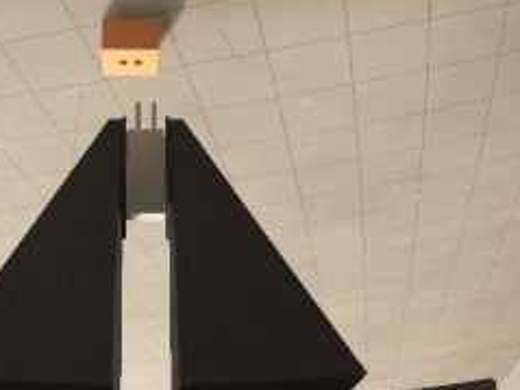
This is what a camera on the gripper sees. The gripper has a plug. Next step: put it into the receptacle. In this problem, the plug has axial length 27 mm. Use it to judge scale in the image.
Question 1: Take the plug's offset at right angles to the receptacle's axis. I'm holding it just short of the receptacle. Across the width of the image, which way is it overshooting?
To the right.
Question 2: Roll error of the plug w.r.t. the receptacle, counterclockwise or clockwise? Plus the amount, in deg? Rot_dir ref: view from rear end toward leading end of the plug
Unclear from this view: probably between 4.0 degrees clockwise and 35.0 degrees counterclockwise. A closer look or another angle would help.
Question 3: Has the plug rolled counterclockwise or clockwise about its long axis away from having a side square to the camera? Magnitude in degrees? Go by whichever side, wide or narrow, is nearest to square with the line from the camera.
Unclear from this view: somewhere between 11.0 degrees clockwise and 28.0 degrees counterclockwise. A closer look or another angle would help.
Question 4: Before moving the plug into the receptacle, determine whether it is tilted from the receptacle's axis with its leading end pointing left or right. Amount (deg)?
0.0 degrees
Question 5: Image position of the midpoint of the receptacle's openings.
(130, 62)
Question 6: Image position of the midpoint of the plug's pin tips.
(145, 103)
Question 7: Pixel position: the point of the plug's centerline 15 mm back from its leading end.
(145, 164)
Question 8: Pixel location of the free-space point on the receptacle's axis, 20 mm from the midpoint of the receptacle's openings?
(129, 135)
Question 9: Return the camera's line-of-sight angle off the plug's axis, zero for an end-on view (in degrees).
59.6
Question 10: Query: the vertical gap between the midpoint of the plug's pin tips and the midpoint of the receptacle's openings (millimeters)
11.8
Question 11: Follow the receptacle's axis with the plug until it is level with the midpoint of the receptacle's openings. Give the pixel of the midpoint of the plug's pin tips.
(145, 62)
